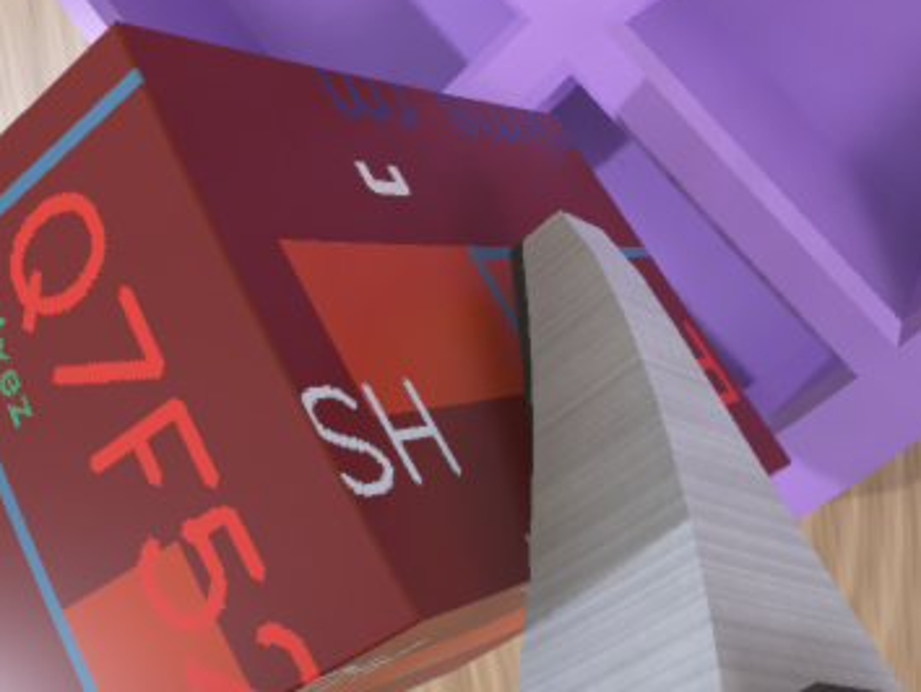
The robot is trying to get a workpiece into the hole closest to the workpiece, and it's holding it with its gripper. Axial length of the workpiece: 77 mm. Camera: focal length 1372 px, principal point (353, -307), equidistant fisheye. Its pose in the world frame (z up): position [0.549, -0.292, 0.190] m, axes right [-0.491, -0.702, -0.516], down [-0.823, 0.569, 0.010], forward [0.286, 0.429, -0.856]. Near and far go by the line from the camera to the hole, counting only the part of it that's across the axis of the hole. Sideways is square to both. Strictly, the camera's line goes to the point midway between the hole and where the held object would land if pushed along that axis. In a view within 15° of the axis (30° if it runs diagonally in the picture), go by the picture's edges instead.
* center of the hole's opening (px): (565, 337)
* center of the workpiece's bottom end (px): (508, 403)
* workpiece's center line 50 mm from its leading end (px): (248, 441)
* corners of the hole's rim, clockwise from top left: (329, 292), (565, 77), (837, 374), (561, 556)
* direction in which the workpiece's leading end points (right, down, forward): [0.58, 0.34, 0.74]
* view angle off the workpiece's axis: 29.6 deg
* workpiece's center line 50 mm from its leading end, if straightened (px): (282, 618)
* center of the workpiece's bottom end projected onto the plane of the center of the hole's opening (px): (574, 334)
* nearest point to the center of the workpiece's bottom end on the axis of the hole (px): (498, 405)
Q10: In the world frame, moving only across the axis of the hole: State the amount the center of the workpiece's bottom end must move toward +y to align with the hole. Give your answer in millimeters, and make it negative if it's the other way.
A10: 1.5
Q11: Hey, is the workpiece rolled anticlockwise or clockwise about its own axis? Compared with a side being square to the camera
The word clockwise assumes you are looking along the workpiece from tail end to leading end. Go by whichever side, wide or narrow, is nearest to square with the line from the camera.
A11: anticlockwise
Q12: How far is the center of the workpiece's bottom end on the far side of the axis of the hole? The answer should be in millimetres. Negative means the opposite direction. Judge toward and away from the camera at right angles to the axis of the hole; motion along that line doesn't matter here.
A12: -1.4
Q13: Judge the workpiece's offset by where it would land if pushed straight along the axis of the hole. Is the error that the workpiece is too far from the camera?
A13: No
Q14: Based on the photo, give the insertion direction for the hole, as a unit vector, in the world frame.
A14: [0.00, 0.00, -1.00]
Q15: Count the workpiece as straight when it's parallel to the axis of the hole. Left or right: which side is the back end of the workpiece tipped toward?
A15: Left
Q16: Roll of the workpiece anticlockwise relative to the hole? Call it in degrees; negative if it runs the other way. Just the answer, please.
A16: 0.0
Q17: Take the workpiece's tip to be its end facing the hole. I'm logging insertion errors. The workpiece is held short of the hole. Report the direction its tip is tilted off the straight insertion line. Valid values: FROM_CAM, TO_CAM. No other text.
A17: FROM_CAM
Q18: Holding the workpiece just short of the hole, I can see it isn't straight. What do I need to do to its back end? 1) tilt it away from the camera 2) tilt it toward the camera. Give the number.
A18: 1
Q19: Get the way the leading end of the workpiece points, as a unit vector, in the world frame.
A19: [-0.35, 0.11, -0.93]
